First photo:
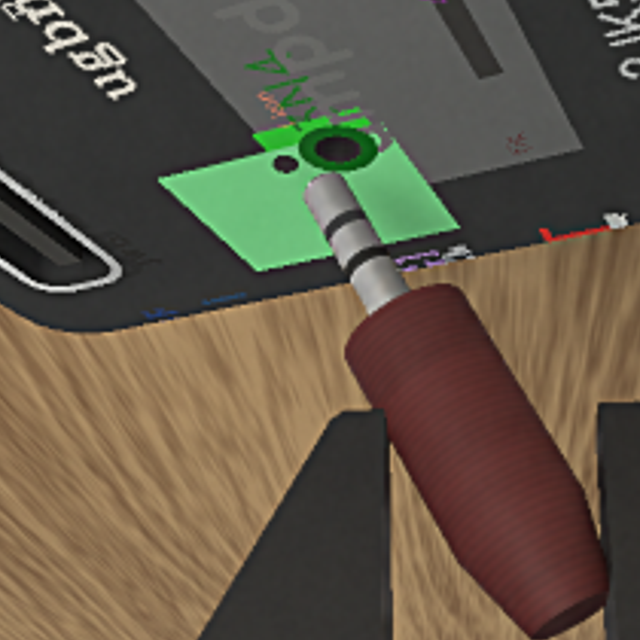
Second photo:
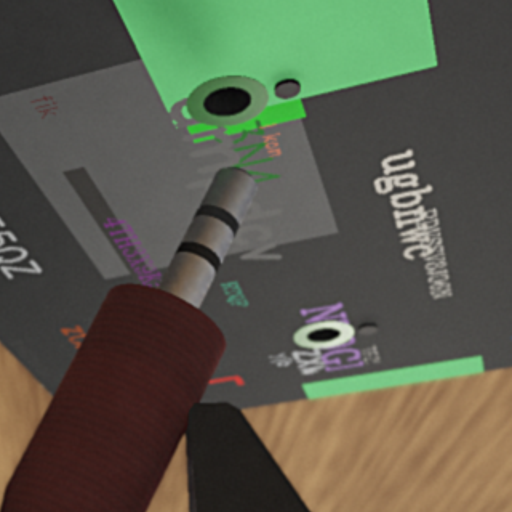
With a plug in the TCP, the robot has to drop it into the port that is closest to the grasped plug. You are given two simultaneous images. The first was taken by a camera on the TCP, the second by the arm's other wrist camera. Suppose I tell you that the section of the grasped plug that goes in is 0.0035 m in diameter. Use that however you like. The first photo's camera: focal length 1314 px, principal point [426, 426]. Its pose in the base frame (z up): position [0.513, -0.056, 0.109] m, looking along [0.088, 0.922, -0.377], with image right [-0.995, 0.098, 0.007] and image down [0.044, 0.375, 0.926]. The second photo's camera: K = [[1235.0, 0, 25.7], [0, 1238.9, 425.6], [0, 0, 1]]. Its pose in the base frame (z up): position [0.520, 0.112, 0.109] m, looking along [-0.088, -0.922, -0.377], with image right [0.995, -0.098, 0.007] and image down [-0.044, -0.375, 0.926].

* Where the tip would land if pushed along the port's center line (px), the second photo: [234, 123]
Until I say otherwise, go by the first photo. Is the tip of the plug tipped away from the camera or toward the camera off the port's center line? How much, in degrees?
Away, 5°
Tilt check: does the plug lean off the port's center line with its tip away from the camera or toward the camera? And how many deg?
Away, 5°
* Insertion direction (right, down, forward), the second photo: [-0.01, -0.93, 0.38]
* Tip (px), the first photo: [320, 183]
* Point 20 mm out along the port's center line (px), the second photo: [246, 332]
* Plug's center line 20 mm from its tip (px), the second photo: [131, 389]
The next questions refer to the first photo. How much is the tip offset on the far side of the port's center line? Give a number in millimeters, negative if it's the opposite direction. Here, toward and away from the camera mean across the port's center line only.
-2.8
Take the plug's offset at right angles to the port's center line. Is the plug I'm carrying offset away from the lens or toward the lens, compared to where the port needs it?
It's offset toward the lens.
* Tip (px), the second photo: [239, 177]
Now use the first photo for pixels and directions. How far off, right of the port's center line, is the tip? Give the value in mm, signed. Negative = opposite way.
-1.3
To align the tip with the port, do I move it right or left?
Right
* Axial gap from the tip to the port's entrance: 5.0 mm
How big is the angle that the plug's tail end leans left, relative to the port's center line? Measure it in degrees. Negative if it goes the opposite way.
-27
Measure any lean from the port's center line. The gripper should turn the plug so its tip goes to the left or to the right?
So the tip goes to the right.
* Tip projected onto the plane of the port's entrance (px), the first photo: [322, 128]
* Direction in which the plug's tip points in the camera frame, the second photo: [0.45, -0.84, 0.30]
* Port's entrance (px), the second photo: [227, 101]
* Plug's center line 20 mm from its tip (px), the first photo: [444, 394]
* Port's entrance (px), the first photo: [338, 149]
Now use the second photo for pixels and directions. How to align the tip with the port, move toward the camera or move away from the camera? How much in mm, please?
Toward, 3.0 mm
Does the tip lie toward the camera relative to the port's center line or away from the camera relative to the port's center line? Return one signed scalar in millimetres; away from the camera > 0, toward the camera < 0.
+3.0
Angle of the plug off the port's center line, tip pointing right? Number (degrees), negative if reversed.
+27
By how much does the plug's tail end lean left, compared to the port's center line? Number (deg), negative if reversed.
+27
